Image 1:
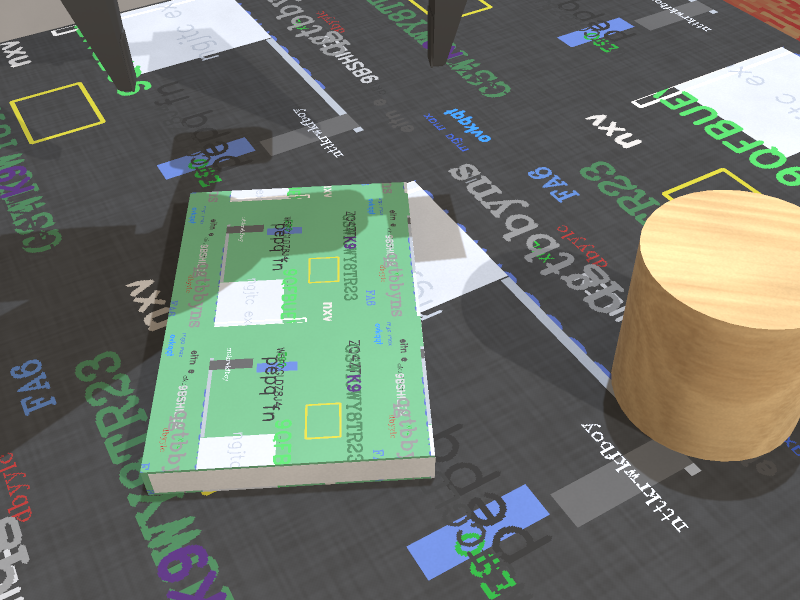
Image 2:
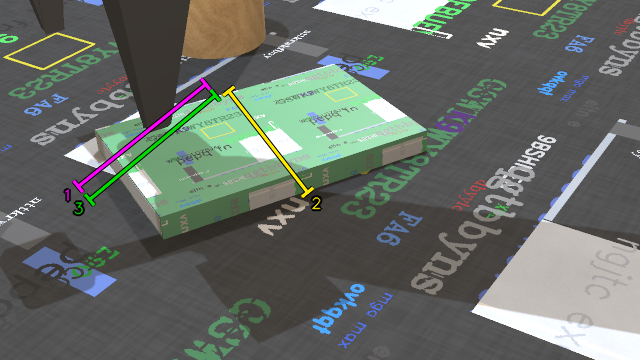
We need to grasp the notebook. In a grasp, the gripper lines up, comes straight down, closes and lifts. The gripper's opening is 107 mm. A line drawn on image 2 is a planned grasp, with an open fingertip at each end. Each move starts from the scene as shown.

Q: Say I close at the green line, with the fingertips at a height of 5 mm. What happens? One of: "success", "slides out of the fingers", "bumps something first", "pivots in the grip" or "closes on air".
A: slides out of the fingers

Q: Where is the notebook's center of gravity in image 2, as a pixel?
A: (259, 140)

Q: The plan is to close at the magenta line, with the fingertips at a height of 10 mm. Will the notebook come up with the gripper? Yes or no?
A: No
